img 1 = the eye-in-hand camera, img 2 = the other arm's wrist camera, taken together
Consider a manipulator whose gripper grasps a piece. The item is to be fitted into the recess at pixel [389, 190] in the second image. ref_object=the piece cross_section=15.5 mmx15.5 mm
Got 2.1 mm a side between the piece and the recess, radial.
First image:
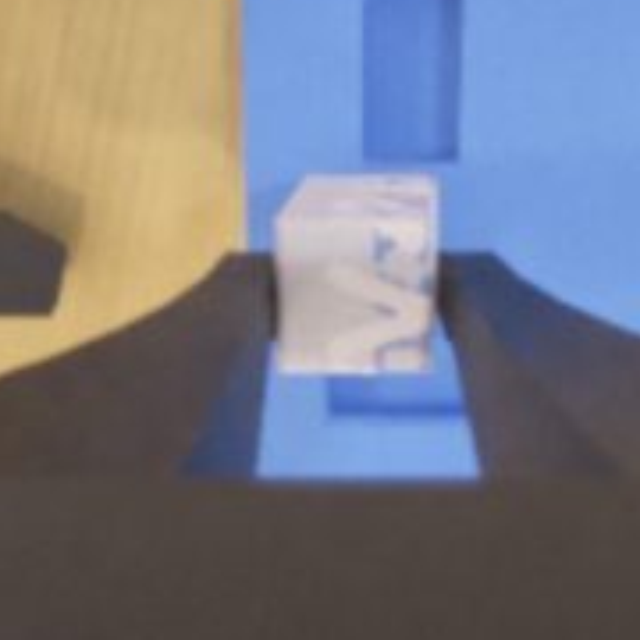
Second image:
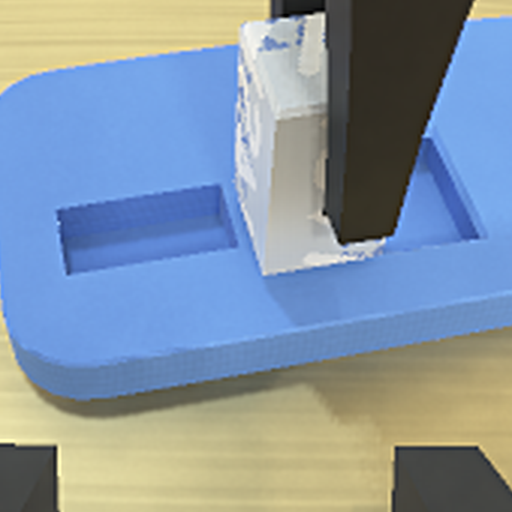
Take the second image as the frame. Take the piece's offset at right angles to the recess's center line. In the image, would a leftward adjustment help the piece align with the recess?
No
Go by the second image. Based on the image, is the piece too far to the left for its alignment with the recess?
Yes
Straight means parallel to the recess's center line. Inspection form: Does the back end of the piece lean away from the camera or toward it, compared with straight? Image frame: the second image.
The back end leans 3° toward the camera.
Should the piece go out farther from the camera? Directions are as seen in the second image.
Yes
